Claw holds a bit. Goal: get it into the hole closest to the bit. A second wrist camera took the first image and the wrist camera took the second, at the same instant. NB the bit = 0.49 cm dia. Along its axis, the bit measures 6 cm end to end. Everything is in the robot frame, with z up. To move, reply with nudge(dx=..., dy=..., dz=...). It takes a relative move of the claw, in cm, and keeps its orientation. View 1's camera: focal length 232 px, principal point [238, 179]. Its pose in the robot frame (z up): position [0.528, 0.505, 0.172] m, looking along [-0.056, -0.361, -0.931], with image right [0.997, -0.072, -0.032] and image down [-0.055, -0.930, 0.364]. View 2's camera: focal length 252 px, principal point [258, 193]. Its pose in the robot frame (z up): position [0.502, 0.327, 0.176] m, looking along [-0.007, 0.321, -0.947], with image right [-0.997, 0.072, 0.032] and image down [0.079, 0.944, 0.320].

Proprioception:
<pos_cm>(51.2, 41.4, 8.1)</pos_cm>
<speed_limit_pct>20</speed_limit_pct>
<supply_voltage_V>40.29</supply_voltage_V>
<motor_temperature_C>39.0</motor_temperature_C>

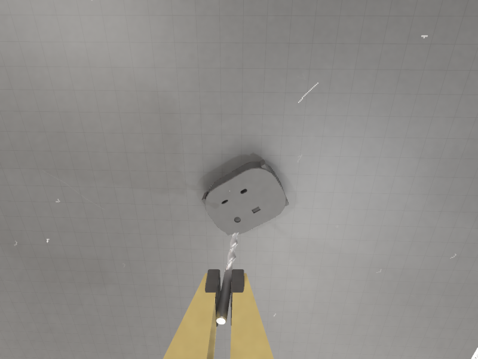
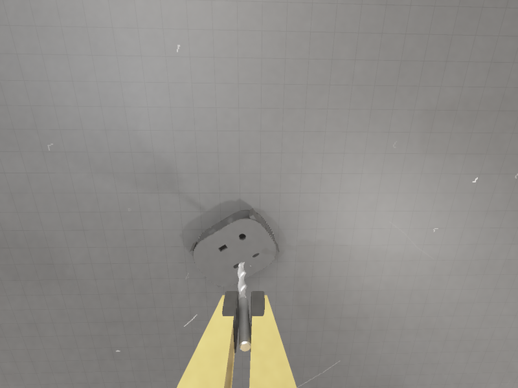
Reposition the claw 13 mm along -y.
nudge(dx=0.0, dy=-1.3, dz=0.0)
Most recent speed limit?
20%
